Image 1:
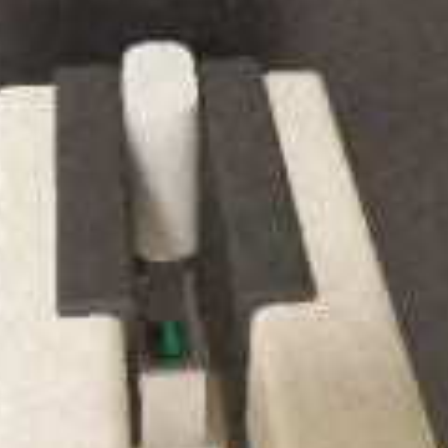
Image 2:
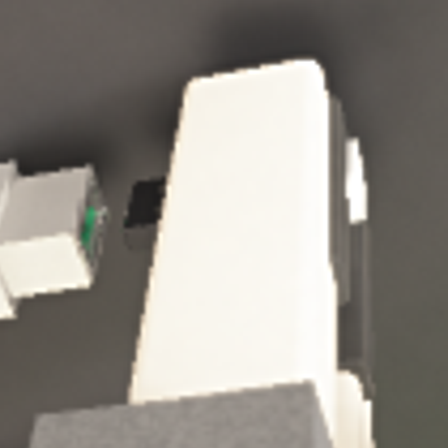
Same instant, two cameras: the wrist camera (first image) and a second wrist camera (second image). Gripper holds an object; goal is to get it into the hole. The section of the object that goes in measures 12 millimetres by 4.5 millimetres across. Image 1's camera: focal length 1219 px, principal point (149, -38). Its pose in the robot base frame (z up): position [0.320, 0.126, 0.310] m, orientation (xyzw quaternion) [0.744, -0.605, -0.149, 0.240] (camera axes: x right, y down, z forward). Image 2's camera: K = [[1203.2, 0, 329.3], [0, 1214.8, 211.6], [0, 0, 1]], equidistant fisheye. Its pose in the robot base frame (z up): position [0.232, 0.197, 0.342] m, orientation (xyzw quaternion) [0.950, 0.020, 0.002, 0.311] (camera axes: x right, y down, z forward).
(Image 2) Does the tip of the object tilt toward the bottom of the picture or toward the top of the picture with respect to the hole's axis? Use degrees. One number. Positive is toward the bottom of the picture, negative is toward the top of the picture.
0
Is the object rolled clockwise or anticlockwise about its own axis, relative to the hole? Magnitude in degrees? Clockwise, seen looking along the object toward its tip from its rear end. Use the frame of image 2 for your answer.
0 degrees
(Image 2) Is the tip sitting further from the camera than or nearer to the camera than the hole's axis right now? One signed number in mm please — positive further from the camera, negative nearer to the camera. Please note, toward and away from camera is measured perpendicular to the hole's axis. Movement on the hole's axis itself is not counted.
0.1
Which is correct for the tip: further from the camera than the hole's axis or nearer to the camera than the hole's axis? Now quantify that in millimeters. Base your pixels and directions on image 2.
Further, 0.1 mm
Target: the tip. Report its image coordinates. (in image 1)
(163, 287)
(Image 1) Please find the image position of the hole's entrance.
(163, 321)
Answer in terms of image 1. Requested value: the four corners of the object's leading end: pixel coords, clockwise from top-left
(142, 254), (176, 252), (184, 322), (149, 325)
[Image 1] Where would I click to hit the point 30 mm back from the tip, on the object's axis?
(160, 106)
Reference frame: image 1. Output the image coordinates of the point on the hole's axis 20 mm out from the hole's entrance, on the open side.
(162, 210)
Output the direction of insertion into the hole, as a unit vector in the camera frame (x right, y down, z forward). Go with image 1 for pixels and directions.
[0.01, 0.84, 0.54]
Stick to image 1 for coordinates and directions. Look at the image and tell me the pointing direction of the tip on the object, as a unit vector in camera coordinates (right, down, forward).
[0.02, 0.84, 0.54]
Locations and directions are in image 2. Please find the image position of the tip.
(131, 217)
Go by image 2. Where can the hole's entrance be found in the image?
(92, 223)
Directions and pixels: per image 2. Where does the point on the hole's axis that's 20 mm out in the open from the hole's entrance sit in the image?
(220, 203)
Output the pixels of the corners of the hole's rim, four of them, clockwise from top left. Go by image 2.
(94, 186), (104, 212), (90, 262), (80, 236)
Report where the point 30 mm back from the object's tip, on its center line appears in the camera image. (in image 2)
(329, 184)
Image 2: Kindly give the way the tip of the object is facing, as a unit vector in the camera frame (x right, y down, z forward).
[-0.98, 0.16, 0.13]
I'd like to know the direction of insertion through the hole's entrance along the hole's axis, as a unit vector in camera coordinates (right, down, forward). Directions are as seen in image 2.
[-0.98, 0.15, 0.12]
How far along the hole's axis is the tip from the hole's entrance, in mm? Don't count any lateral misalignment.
6.2 mm
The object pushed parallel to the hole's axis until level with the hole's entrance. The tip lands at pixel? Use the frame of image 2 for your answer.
(92, 223)
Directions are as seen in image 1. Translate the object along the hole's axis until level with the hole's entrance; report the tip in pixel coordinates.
(163, 320)
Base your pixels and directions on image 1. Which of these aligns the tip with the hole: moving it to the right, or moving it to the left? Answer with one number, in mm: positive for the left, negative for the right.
0.0
